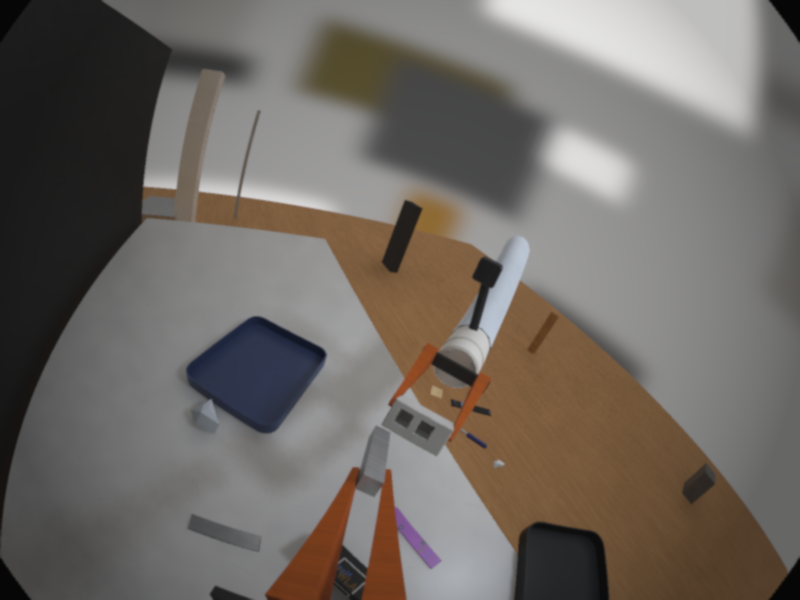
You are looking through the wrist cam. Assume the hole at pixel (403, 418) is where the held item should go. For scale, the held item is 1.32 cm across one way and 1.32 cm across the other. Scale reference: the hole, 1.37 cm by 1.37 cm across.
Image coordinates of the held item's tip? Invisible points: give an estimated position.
[379, 434]

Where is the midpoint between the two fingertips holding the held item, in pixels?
[372, 470]

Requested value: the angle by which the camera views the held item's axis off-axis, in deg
28 deg

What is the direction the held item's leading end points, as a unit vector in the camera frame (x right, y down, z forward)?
[0.03, -0.02, 1.00]

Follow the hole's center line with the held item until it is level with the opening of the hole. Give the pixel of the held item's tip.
[385, 429]

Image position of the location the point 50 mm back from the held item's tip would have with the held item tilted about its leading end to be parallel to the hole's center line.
[361, 450]

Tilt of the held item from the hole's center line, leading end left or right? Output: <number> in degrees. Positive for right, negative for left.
-8

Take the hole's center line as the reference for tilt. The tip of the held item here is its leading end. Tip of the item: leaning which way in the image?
Left

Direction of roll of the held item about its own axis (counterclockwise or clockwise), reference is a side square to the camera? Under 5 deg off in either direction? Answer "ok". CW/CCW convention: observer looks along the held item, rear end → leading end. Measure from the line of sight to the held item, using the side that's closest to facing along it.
Clockwise

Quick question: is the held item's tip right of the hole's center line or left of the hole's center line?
Left

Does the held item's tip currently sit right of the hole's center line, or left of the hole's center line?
Left

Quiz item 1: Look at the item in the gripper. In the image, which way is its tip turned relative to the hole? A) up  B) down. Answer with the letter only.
A

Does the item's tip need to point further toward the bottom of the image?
Yes

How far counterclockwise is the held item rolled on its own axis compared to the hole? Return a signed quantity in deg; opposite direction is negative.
0

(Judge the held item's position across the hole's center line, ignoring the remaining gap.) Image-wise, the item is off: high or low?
Low

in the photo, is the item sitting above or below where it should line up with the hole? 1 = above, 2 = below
2

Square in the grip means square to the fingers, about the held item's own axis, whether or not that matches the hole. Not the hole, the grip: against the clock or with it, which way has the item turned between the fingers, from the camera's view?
with

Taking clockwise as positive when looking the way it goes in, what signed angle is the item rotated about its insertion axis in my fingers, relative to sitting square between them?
27°
